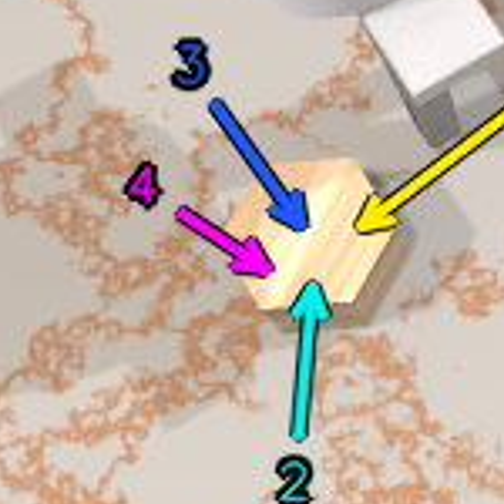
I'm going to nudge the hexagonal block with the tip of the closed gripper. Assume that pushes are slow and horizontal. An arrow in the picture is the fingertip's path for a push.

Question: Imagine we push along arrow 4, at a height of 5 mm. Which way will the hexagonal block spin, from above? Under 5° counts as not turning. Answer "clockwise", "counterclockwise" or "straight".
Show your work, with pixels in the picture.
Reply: The push goes from (181, 213) to (265, 268).
In the picture, it goes mostly right.
The center of mass is at (317, 246). Projected to the push's height, it's at (322, 253).
The push's line passes below the center of mass.
Pushing right, below the center of mass, turns it counterclockwise.
Answer: counterclockwise
